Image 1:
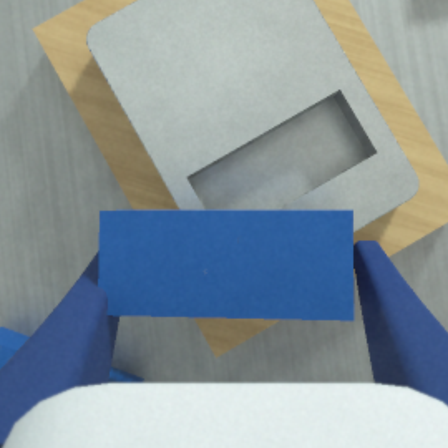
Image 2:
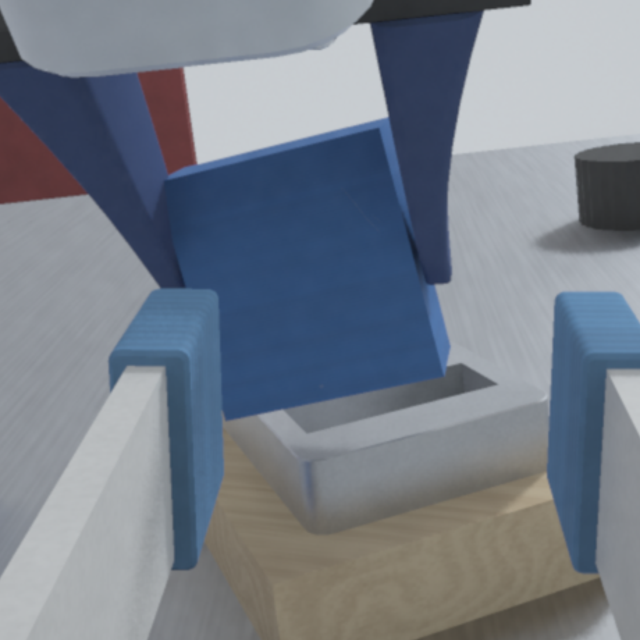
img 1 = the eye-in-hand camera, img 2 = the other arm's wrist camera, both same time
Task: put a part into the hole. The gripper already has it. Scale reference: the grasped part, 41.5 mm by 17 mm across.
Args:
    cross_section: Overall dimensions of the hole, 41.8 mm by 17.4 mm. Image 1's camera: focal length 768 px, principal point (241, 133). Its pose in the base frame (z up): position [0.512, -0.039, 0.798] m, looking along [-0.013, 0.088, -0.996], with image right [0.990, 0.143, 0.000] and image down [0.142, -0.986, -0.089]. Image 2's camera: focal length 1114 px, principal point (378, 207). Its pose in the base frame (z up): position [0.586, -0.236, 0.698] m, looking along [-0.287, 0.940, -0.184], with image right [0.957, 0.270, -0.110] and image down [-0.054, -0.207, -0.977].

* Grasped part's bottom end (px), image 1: (258, 248)
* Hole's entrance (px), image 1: (282, 165)
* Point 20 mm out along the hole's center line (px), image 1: (287, 160)
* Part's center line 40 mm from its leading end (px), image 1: (228, 261)
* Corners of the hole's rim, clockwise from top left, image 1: (186, 177), (340, 89), (377, 152), (223, 242)
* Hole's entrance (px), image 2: (389, 395)
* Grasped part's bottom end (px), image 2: (340, 383)
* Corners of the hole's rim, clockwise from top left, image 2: (279, 407), (461, 362), (499, 384), (306, 433)
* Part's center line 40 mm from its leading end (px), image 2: (284, 179)
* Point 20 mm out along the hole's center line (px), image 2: (378, 302)
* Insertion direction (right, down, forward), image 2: [0.11, 0.98, 0.18]
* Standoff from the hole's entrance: 10.1 mm
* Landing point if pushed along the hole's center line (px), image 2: (346, 433)
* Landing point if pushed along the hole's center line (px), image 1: (257, 246)
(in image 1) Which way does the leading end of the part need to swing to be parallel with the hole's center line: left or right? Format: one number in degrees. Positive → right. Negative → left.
-8
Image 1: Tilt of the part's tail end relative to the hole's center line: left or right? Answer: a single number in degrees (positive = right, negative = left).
-8
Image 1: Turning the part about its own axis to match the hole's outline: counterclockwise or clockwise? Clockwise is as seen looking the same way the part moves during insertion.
Counterclockwise
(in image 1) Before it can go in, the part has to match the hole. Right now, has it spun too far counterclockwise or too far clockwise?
clockwise
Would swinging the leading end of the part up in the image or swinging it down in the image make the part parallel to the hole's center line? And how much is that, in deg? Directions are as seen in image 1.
0 degrees
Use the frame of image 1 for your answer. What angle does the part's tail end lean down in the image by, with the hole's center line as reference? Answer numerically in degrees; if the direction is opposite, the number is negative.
0
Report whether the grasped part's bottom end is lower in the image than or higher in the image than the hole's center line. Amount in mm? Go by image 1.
Lower, 18.8 mm
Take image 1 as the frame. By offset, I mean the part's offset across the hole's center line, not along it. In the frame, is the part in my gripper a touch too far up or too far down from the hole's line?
down
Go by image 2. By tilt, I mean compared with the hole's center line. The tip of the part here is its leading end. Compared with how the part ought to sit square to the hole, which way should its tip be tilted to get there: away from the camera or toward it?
Away from the camera
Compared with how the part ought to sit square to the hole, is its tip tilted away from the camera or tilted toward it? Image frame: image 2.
Toward it
